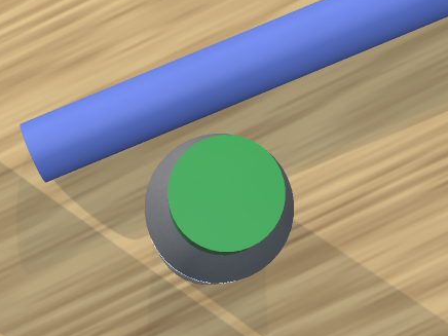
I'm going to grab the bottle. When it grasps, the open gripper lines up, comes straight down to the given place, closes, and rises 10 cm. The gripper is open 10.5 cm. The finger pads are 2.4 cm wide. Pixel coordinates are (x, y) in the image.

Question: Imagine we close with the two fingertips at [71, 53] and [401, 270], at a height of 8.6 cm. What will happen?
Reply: It's held firmly, and lifts cleanly.
